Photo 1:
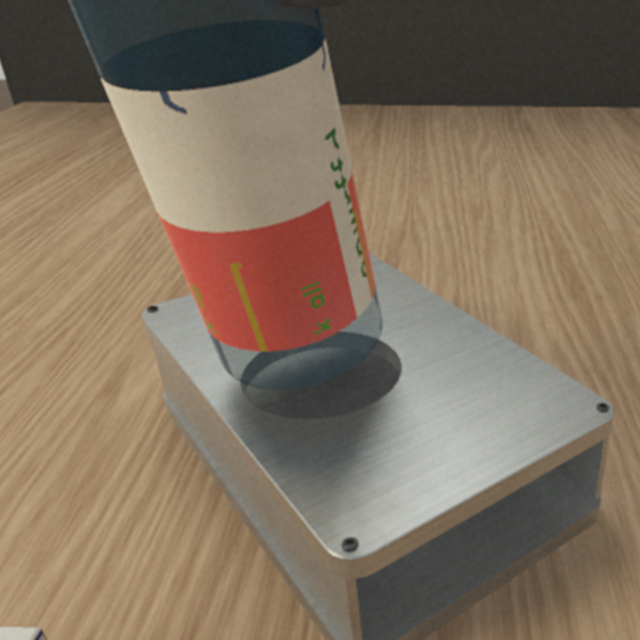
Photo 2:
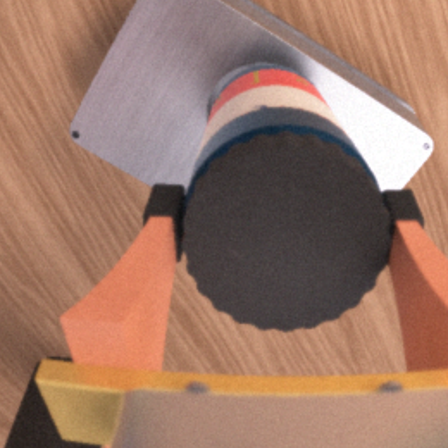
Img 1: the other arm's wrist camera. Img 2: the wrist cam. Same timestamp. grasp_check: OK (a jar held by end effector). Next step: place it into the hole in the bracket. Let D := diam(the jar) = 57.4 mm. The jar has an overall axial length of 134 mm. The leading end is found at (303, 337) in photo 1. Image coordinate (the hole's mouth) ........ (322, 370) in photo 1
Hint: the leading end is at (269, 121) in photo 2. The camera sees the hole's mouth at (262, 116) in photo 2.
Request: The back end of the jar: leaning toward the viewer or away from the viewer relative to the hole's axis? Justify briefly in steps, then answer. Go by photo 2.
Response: If it were straight, the jar would be seen about 24° from end-on
It's seen about 14° from end-on
Its back end leans 24 - 14 = 10° toward the viewer, so its leading end points away from the viewer
Final answer: Toward
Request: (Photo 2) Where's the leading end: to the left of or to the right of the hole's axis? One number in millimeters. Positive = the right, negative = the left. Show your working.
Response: Leading end at (269, 121), hole at (262, 116)
Gap along the axis ≈ 15.8 mm
Pushed straight in, it lands at (269, 109)
Its miss has a component of 7.1 px to the right
Scale that way ≈ 1.93 px/mm
Offset = 7.1 / 1.93 = 3.7 mm
Final answer: +3.7
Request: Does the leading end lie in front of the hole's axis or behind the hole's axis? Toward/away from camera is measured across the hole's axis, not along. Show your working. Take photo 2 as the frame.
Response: Photo 2: leading end at (269, 121), hole at (262, 116)
Photo 1: leading end at (303, 337), hole at (322, 370)
Let g be the gap along the axis, d the offset away from photo 2's camera, and s the offset to the right in photo 2
s ≈ 3.7 mm
In photo 2 it looks 2.5 mm out along the axis: 0.39 g + 0.92 d - 0.02 s = 2.5
In photo 1 it looks 12.6 mm out along the axis: 0.84 g + 0.45 d + 0.3 s = 12.6
Solving: g = 15.8 mm, d = -3.9 mm
Final answer: In front
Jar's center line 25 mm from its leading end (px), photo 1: (285, 279)
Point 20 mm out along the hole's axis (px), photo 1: (317, 323)
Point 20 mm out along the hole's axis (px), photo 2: (261, 132)
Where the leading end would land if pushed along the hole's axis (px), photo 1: (308, 374)
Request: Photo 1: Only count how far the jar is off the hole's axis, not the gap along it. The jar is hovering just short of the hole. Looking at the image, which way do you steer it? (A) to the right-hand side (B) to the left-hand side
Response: A
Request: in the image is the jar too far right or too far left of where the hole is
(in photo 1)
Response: too far left
